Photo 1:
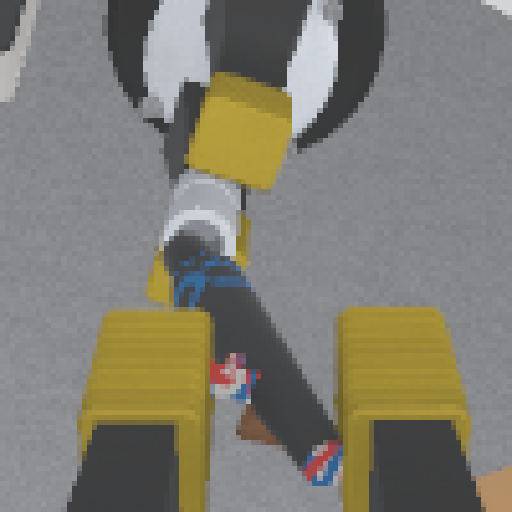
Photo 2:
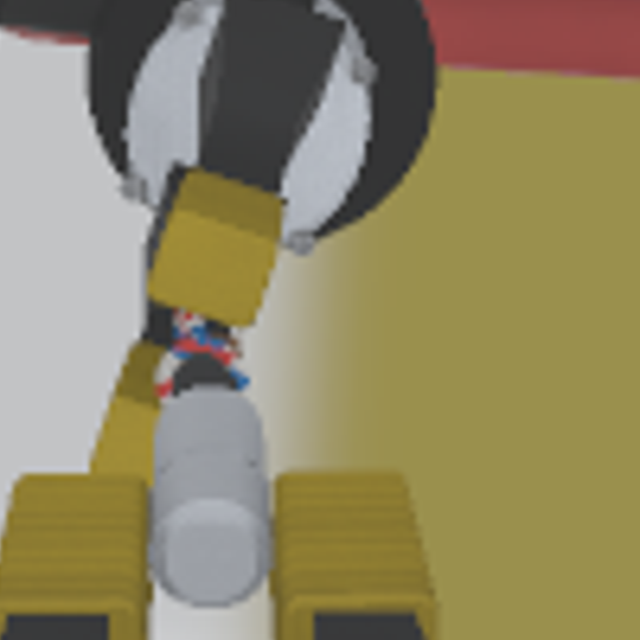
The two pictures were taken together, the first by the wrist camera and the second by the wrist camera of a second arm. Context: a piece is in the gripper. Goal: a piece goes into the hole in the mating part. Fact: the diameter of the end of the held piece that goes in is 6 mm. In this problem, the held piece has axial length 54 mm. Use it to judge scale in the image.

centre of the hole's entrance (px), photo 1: (198, 245)
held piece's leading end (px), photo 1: (184, 254)
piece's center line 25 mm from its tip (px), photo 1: (239, 335)
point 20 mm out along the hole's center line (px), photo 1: (188, 298)
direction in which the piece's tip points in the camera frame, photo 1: [-0.28, -0.32, 0.90]
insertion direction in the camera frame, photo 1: [0.02, -0.27, 0.96]
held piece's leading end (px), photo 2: (206, 393)
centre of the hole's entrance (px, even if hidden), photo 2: (209, 434)
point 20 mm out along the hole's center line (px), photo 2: (208, 351)
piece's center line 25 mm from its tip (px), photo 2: (198, 372)
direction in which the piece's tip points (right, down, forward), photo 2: [0.03, 0.05, -1.00]
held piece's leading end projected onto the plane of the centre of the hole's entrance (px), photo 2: (206, 418)
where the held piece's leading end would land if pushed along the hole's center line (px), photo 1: (187, 240)

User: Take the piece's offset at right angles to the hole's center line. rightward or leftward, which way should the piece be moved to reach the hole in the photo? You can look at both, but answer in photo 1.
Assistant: rightward

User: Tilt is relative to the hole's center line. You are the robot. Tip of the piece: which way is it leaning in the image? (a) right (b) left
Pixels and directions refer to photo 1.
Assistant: b

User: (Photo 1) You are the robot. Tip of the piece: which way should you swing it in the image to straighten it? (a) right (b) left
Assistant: a

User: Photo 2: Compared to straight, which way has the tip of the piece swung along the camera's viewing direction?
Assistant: Toward the camera

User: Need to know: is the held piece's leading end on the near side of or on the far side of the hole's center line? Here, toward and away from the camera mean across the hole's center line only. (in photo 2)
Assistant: near side

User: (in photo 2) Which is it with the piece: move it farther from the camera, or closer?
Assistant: Move it farther from the camera, 2 mm.
